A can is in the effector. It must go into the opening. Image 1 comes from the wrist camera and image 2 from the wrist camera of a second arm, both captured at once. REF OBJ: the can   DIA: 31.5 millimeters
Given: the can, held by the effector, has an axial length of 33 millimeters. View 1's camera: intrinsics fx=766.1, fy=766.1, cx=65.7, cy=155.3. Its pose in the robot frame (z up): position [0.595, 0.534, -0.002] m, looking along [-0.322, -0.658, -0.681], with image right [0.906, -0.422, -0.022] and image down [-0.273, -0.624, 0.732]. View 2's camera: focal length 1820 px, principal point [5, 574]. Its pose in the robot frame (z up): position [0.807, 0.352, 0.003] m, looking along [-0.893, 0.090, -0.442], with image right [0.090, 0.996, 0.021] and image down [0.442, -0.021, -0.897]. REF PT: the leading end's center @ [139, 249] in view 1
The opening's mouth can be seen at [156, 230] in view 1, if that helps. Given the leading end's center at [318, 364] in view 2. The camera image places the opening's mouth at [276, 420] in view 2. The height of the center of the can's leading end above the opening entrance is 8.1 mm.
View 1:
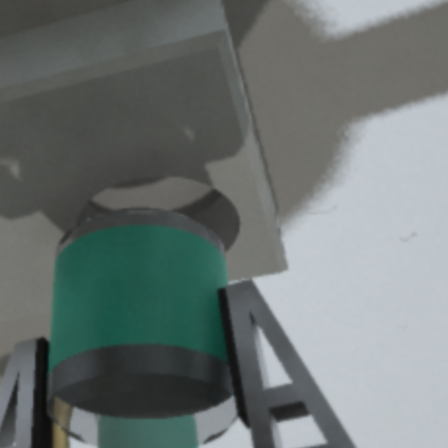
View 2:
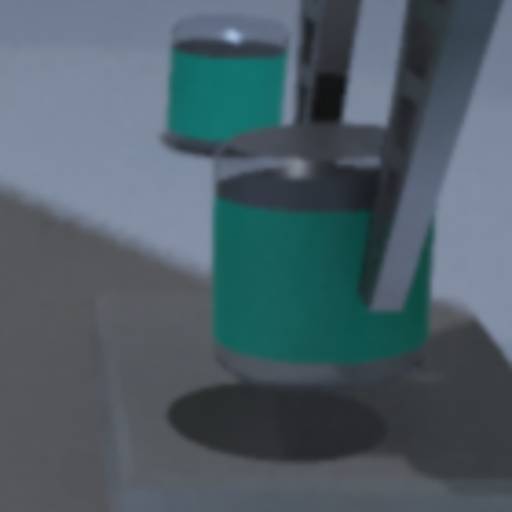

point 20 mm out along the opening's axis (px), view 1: [163, 318]
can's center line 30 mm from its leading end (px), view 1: [143, 406]
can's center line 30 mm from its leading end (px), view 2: [324, 161]
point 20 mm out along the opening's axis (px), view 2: [288, 291]
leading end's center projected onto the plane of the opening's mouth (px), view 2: [313, 415]
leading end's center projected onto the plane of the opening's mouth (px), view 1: [137, 215]
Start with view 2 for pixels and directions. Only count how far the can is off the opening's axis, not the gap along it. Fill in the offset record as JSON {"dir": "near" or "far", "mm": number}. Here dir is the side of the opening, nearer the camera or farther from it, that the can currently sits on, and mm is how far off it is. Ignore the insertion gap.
{"dir": "far", "mm": 3.3}
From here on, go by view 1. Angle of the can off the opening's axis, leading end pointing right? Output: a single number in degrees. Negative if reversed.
1
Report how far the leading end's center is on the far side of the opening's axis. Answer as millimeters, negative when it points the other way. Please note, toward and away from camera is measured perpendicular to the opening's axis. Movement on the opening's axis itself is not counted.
-5.2
